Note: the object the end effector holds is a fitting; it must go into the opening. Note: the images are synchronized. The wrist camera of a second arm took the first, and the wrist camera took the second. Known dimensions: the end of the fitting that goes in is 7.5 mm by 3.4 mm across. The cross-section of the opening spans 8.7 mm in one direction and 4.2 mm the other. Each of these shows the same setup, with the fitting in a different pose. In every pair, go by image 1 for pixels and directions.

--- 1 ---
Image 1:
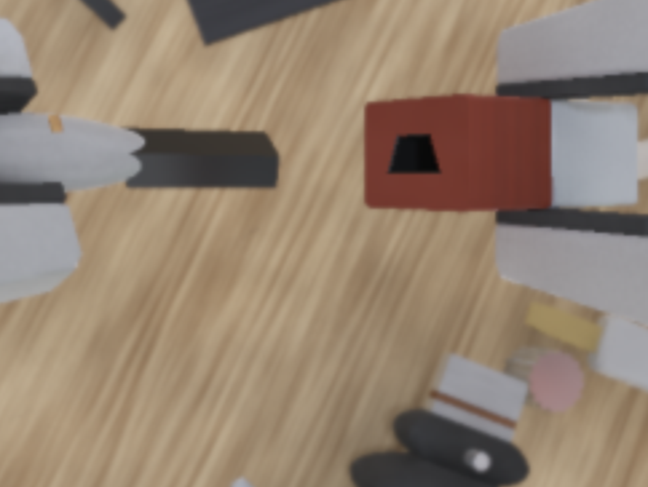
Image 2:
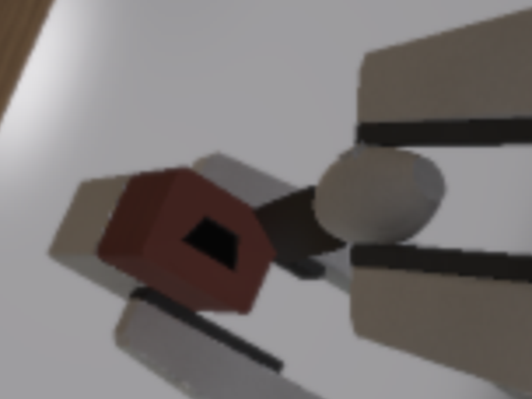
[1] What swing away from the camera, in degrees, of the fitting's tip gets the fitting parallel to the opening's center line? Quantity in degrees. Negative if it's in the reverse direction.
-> 12
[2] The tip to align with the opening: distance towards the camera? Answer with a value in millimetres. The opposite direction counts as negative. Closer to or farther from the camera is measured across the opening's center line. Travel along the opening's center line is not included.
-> 3
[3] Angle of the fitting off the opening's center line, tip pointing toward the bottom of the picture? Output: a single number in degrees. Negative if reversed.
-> 1
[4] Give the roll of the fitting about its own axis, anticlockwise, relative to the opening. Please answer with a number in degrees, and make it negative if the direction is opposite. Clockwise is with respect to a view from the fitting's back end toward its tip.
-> -35
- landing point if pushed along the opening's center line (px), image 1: [398, 156]
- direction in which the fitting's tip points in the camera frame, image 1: [0.90, 0.02, 0.43]

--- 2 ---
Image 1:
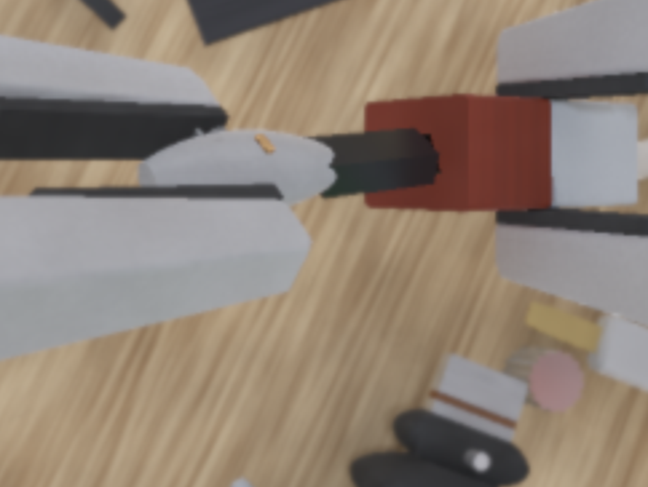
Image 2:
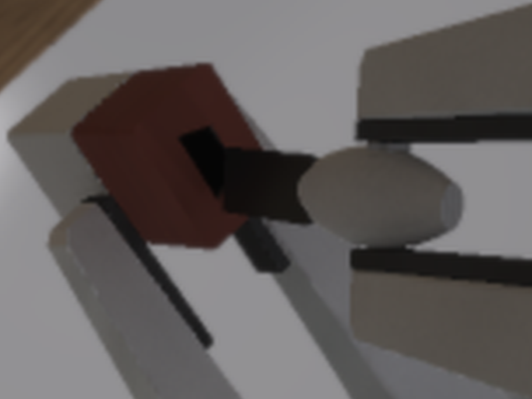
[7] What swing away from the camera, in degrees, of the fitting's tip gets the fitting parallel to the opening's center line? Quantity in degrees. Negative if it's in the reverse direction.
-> -1
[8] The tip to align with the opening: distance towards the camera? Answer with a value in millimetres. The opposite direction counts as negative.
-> -3
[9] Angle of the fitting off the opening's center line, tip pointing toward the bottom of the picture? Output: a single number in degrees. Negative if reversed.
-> -5
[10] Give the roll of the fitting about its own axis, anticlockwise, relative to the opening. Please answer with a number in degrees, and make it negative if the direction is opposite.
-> -40
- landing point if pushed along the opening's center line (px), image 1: [433, 152]
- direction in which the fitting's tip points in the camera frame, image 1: [0.79, -0.08, 0.61]

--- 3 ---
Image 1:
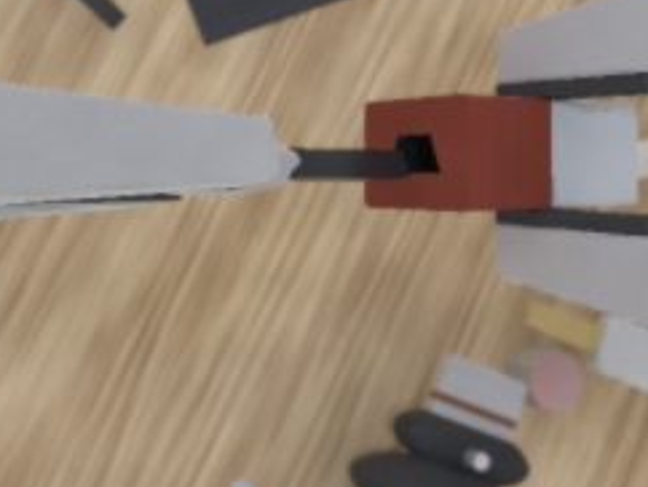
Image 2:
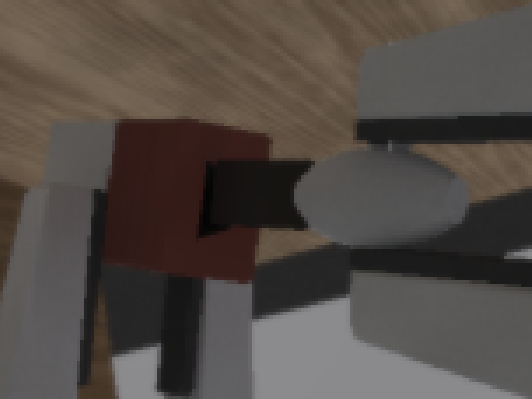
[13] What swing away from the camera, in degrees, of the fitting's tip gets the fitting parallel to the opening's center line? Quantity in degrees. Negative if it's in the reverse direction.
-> 1
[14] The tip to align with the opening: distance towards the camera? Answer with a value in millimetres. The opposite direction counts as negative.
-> 1
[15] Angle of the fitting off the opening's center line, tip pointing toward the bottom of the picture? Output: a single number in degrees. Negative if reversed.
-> 0
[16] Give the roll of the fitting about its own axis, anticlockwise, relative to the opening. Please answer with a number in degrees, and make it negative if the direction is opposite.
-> 3
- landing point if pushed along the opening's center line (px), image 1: [407, 165]
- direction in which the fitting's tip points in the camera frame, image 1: [0.81, 0.01, 0.59]

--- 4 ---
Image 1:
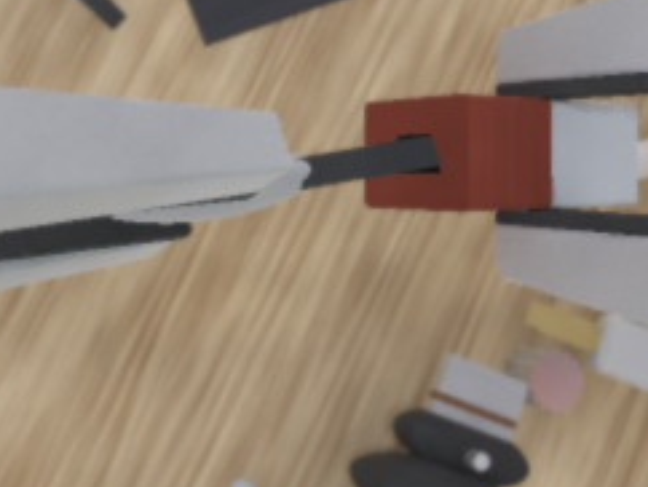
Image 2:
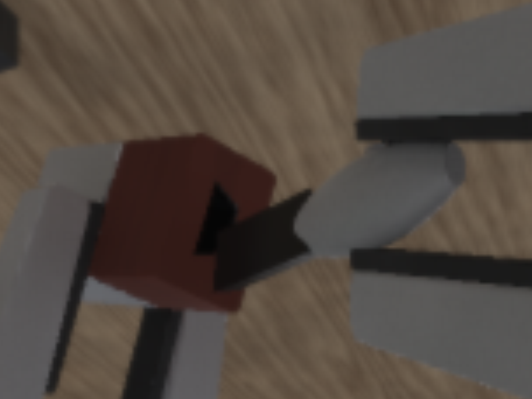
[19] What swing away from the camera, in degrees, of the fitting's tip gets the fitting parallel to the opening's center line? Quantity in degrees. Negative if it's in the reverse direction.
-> 14
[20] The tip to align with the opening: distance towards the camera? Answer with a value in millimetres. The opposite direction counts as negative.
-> -5
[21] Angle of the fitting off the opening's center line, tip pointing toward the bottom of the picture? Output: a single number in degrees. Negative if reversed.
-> -9
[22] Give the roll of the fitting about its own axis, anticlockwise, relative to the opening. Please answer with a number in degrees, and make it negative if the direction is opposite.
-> 3
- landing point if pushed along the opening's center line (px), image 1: [444, 151]
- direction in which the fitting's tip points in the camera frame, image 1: [0.91, -0.15, 0.38]

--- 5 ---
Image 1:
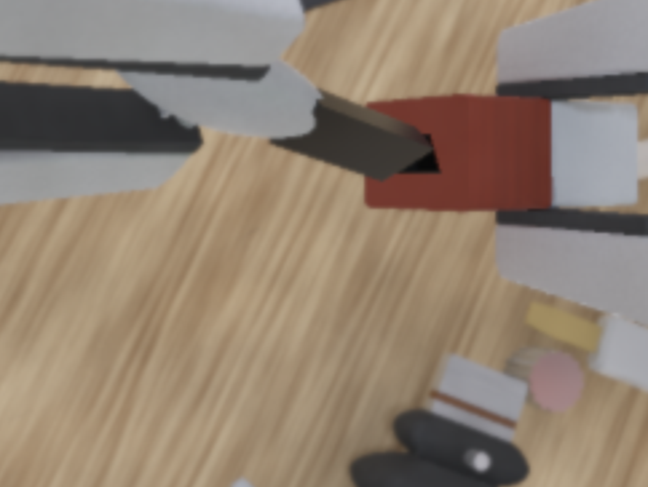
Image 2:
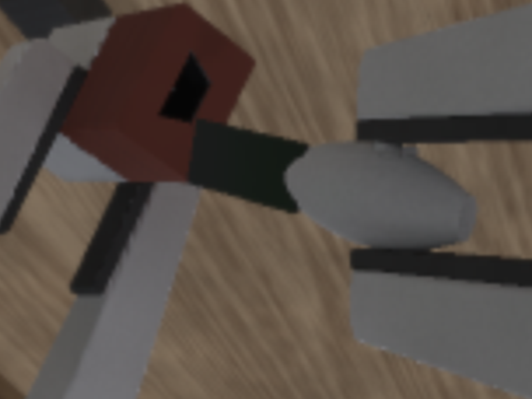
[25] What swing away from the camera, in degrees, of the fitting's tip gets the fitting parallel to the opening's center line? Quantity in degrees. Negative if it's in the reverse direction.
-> -4
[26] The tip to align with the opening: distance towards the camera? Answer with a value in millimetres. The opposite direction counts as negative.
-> -8
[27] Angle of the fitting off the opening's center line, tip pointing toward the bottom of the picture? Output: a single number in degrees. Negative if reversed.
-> 14
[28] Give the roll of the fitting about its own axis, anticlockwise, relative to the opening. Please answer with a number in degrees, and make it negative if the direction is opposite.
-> 29
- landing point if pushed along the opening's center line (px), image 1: [463, 152]
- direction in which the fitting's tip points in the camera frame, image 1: [0.72, 0.24, 0.65]
